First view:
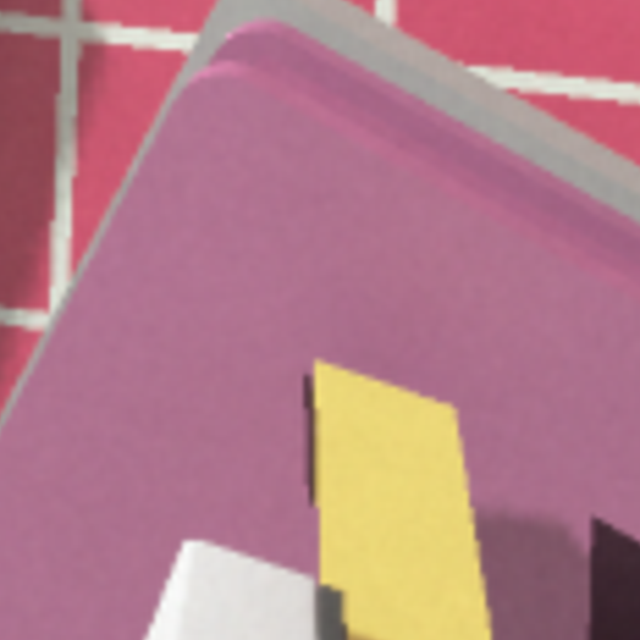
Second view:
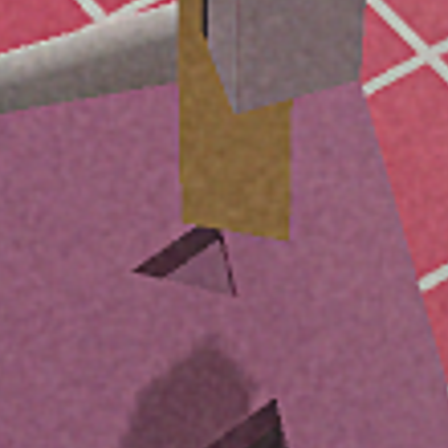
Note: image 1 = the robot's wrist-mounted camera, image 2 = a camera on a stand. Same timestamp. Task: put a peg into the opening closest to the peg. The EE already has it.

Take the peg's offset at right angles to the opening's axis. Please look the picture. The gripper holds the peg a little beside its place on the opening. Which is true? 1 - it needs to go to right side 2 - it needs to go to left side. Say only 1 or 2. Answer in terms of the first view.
2
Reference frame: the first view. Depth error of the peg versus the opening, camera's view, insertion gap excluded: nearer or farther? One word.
nearer
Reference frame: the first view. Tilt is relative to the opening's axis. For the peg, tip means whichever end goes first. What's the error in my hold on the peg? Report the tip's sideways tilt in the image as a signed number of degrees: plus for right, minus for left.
-9.6°
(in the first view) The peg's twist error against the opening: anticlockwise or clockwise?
The twist error is anticlockwise.
